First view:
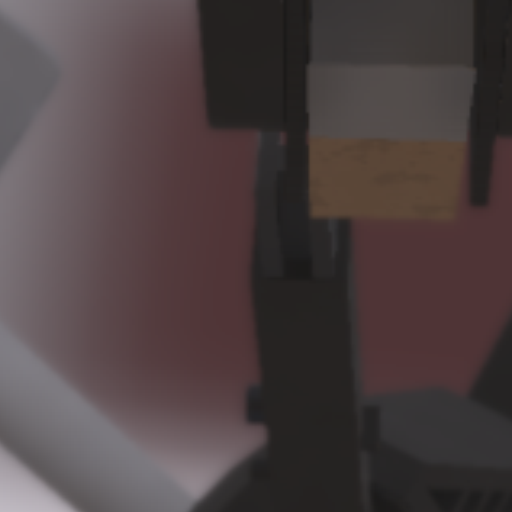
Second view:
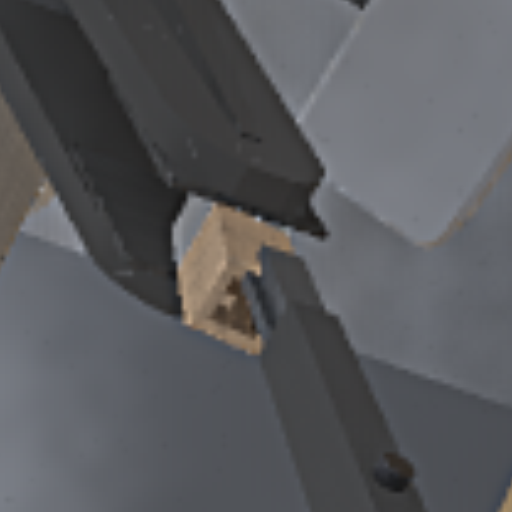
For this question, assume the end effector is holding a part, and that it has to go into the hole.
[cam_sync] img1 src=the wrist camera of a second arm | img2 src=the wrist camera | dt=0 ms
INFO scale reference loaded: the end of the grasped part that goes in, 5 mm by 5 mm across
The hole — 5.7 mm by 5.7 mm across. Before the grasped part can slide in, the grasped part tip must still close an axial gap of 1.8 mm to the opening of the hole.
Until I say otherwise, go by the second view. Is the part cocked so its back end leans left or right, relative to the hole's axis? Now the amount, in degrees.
right, 4 deg
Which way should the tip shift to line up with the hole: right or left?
left
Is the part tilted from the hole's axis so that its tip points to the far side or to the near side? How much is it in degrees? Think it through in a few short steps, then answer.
If it were straight, the part would be seen about 28° from end-on
It's seen about 34° from end-on
Its back end leans 34 - 28 = 6° to the far side, so its tip points to the near side
So: near side, 6 deg
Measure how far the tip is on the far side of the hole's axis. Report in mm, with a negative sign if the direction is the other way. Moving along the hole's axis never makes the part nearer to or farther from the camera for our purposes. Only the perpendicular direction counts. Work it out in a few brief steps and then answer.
The second view: tip at [271, 269], hole at [244, 307]
The first view: tip at [293, 157], hole at [384, 153]
Let g be the gap along the axis, d the offset away from the second view's camera, and s the offset to the right in the second view
s ≈ 3.7 mm
In the second view it looks -3.3 mm out along the axis: 0.48 g + 0.88 d - 0.02 s = -3.3
In the first view it looks -6.0 mm across the axis (right is positive): 0.78 d - 0.63 s = -6.0
Solving: g = 1.9 mm, d = -4.7 mm
So: -4.7
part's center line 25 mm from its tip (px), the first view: [307, 323]
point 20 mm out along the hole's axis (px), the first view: [378, 257]
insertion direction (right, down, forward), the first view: [0.03, -0.47, -0.88]
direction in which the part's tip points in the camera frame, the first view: [-0.01, -0.58, -0.81]
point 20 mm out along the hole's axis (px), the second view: [264, 403]
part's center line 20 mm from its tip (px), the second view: [314, 378]
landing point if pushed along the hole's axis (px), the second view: [269, 261]
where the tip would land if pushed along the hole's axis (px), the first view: [292, 147]
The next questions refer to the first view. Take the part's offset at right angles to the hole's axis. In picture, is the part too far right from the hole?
No
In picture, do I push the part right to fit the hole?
Yes
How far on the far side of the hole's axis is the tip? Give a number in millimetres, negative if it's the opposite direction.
0.4
